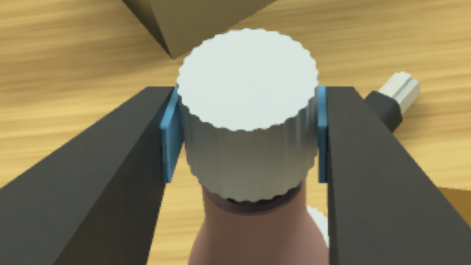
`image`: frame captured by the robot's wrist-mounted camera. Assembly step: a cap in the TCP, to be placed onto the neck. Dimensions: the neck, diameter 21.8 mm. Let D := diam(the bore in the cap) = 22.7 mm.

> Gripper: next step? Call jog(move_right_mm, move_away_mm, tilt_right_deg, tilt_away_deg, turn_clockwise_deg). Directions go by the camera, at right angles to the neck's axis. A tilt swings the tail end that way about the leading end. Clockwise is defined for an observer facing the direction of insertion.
jog(-0.1, -0.4, 0, 0, 0)

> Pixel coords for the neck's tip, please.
(253, 169)

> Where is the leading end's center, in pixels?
(252, 146)

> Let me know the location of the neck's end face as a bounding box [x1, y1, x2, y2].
[202, 130, 304, 212]

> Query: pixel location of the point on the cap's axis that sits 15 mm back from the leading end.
(249, 94)

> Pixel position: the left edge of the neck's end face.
(202, 173)

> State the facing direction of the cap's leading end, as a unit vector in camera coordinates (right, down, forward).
[0.00, 0.80, 0.60]

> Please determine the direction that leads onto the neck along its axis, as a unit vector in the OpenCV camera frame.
[0.00, 0.80, 0.59]

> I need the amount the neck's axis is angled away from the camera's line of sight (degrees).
39°

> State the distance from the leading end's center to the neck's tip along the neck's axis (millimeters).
7 mm

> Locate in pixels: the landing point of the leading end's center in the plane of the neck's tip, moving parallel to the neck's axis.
(253, 167)

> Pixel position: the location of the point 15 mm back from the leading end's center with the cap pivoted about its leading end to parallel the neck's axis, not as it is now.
(249, 94)
